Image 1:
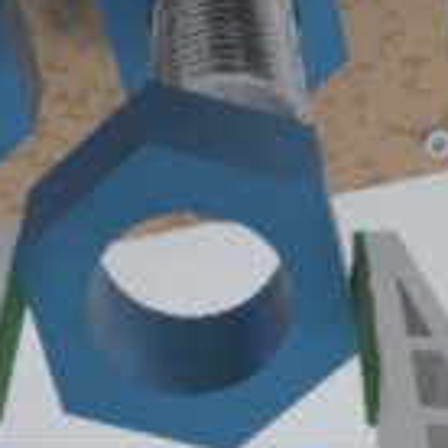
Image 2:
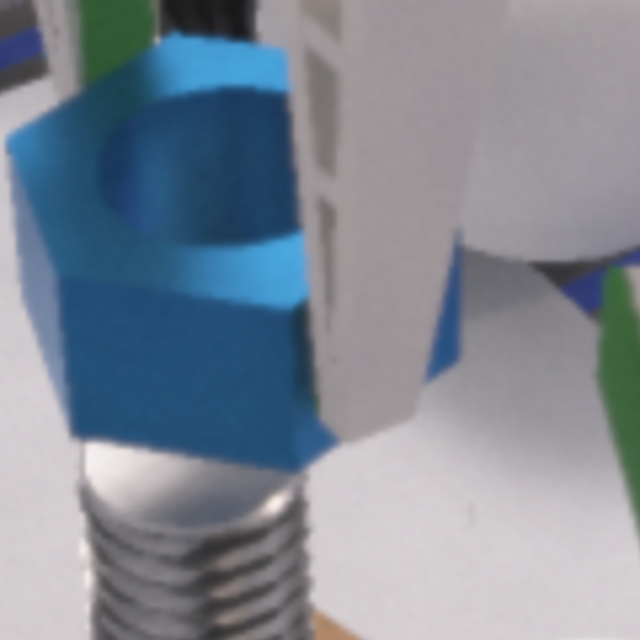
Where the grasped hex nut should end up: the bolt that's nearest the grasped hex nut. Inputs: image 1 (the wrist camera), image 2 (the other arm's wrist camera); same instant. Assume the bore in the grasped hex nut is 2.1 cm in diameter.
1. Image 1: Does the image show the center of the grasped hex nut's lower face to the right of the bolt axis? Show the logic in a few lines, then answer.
Leading end at x=190, y=231, bolt at x=230, y=152
Gap along the axis ≈ 15.5 mm
Pushed straight on, it lands at x=190, y=171
Its miss has a component of 39.8 px to the left
Scale that way ≈ 8.49 px/mm
Offset = 39.8 / 8.49 = 4.7 mm
=> no

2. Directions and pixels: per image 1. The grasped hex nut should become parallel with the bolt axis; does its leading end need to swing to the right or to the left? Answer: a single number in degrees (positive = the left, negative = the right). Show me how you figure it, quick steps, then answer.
Leading end at x=190, y=231
10 mm back along its center line: x=190, y=274
If it were straight, that would be at x=190, y=275
The difference has a component of 0.4 px to the left
At about 9.49 px/mm, that's 0.4 / 9.49 = 0.0 mm
Its rear end leans asin(0.0 / 10) = 0° that way
=> 0

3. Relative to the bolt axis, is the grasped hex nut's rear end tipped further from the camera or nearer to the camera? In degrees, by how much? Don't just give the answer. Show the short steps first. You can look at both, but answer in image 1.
If it were straight, the grasped hex nut would be seen about 27° from end-on
It's seen about 26° from end-on
Its rear end leans 27 - 26 = 1° nearer to the camera, so its leading end points further from the camera
=> nearer, 1°

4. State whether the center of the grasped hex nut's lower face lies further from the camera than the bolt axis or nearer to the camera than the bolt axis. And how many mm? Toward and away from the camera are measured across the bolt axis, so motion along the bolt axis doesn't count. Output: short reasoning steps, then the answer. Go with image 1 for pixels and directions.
Image 1: leading end at x=190, y=231, bolt at x=230, y=152
Image 2: leading end at x=238, y=331, bolt at x=191, y=454
Let g be the gap along the axis, d the offset away from image 1's camera, and s the offset to the right in image 1
s ≈ -4.7 mm
In image 1 it looks 8.5 mm out along the axis: 0.42 g + 0.91 d + 0.02 s = 8.5
In image 2 it looks 9.8 mm out along the axis: 0.75 g + 0.33 d + 0.57 s = 9.8
Solving: g = 15.7 mm, d = 2.2 mm
=> further, 2.2 mm
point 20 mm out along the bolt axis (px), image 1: x=233, y=230
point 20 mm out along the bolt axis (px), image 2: x=180, y=269
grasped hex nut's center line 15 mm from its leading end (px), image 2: x=229, y=185
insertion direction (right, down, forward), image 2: [0.08, 0.78, 0.62]
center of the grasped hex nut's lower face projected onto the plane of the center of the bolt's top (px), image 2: x=245, y=474
